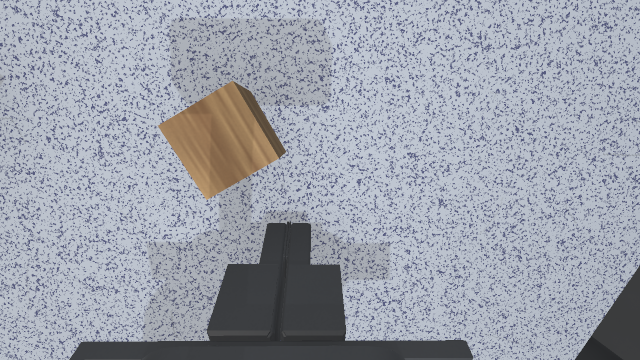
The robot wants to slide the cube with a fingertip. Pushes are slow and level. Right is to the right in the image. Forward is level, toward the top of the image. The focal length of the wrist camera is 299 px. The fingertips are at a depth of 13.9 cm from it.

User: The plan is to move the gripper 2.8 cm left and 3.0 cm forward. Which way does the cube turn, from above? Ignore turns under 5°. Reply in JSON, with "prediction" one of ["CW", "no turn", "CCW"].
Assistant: {"prediction": "CW"}
